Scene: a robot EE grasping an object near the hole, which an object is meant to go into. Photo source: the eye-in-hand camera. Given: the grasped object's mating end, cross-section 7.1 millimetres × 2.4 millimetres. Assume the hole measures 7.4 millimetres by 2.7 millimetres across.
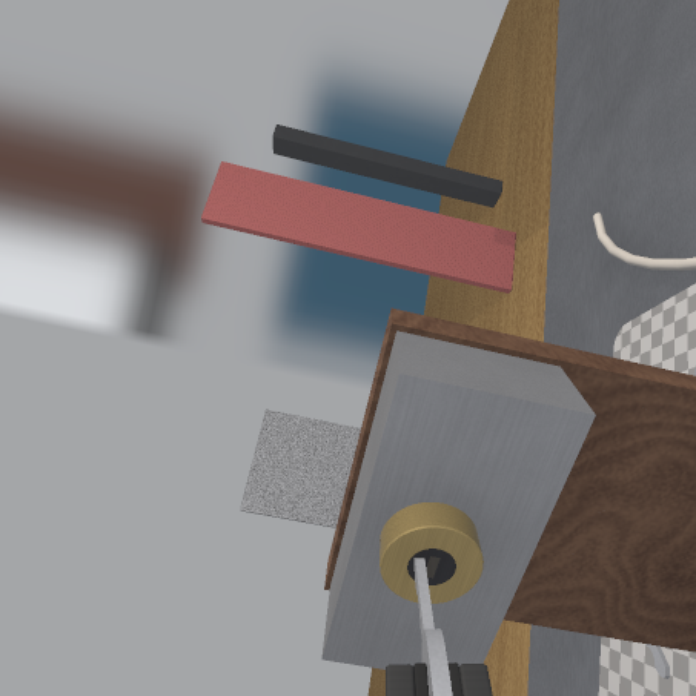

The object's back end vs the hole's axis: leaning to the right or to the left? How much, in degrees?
2 degrees right
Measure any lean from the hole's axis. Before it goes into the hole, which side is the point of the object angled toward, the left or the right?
It's angled toward the left.
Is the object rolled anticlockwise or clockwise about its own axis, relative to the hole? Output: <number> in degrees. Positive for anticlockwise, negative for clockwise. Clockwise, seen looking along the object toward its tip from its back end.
14
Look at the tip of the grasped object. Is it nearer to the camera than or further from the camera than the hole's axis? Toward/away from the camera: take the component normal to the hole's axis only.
Nearer
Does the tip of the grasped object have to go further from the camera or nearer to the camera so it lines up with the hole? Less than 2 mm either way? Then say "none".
Further
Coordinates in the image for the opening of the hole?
[431, 567]
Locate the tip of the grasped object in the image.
[418, 560]
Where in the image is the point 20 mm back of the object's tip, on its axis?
[427, 628]
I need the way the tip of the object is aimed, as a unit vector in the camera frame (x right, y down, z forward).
[-0.04, -0.41, 0.91]
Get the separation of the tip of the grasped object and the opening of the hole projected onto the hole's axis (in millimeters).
1.7
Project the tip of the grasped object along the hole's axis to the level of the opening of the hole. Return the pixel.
[418, 556]
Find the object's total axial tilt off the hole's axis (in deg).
2
